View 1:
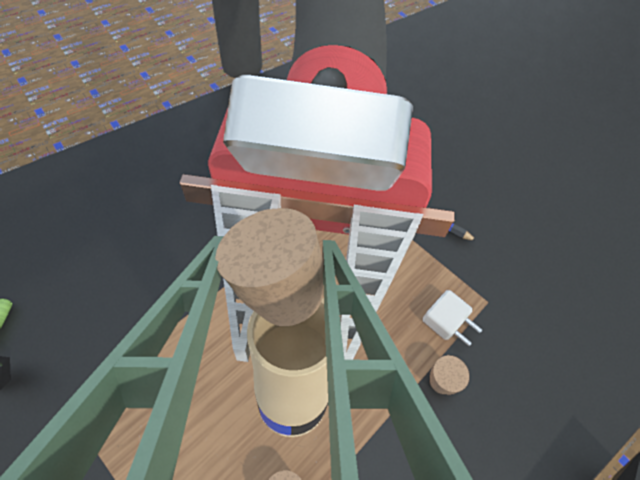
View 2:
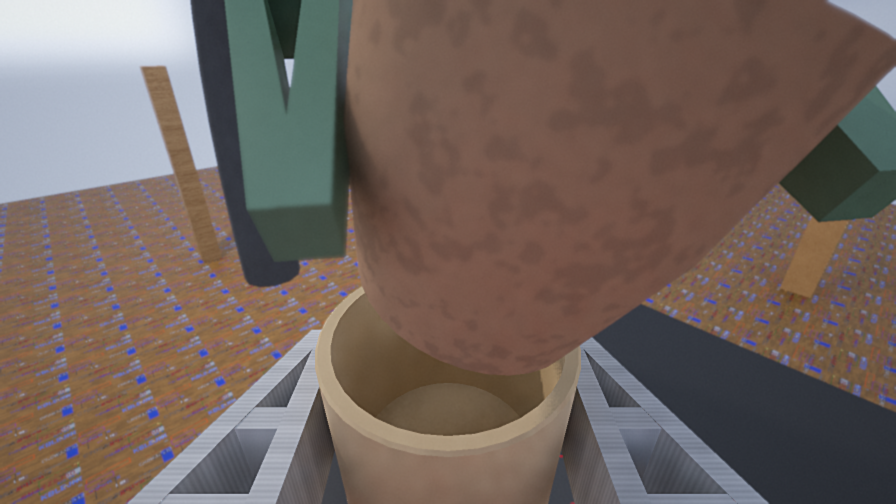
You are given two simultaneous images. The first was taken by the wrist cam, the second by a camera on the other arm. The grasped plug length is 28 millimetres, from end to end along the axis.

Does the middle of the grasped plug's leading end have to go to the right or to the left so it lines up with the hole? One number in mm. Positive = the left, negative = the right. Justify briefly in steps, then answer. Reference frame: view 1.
Leading end at [290, 297], hole at [294, 329]
Gap along the axis ≈ 13.4 mm
Pushed straight in, it lands at [290, 313]
Its miss has a component of 4.1 px to the left
Scale that way ≈ 2.65 px/mm
Offset = 4.1 / 2.65 = 1.5 mm
So: -1.5
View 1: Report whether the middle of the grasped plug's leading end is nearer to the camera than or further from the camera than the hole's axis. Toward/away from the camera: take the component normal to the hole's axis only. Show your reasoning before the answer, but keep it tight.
View 1: leading end at [290, 297], hole at [294, 329]
View 2: leading end at [471, 277], hole at [448, 331]
Let g be the gap along the axis, d the offset away from view 1's camera, and s the offset to the right in view 1
s ≈ -1.6 mm
In view 1 it looks 11.4 mm out along the axis: 0.4 g + 0.92 d + 0.01 s = 11.4
In view 2 it looks 5.6 mm out along the axis: 0.73 g - 0.67 d - 0.1 s = 5.6
Solving: g = 13.5 mm, d = 6.6 mm
So: further
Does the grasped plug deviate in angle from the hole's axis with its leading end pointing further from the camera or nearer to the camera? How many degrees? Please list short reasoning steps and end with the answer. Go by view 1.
Leading end at [290, 297]
20 mm back along its center line: [273, 261]
If it were straight, that would be at [290, 267]
The difference has a component of 7.1 px further from the camera
At about 2.64 px/mm, that's 7.1 / 2.64 = 2.7 mm
Its rear end leans asin(2.7 / 20) = 8° that way, so its leading end points nearer to the camera
So: 8° nearer
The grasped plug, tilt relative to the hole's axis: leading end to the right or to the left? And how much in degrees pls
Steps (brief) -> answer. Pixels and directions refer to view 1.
Leading end at [290, 297]
20 mm back along its center line: [273, 261]
If it were straight, that would be at [290, 267]
The difference has a component of 17.3 px to the left
At about 3.13 px/mm, that's 17.3 / 3.13 = 5.5 mm
Its rear end leans asin(5.5 / 20) = 16° that way, so its leading end points to the right
So: 16° right
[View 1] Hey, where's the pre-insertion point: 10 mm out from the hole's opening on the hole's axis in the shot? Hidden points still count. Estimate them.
[294, 318]
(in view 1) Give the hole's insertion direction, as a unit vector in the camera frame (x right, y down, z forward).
[-0.08, 0.57, 0.82]
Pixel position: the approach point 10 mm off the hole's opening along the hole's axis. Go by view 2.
[448, 271]
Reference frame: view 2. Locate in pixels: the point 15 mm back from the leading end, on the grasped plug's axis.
[530, 148]
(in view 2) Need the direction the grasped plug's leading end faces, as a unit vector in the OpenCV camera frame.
[-0.29, 0.76, 0.58]
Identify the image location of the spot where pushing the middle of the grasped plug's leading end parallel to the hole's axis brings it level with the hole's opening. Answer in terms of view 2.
[468, 367]
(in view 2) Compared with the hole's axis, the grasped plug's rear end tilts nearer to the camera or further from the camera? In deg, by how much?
5° nearer
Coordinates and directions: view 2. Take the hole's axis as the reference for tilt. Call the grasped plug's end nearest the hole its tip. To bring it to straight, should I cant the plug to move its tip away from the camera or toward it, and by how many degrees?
Tip toward the camera, 5°
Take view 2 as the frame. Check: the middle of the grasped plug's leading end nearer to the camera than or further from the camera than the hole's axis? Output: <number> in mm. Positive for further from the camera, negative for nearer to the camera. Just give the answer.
-6.1
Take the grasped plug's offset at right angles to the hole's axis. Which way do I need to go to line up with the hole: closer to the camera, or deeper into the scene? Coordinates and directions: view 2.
Deeper into the scene.
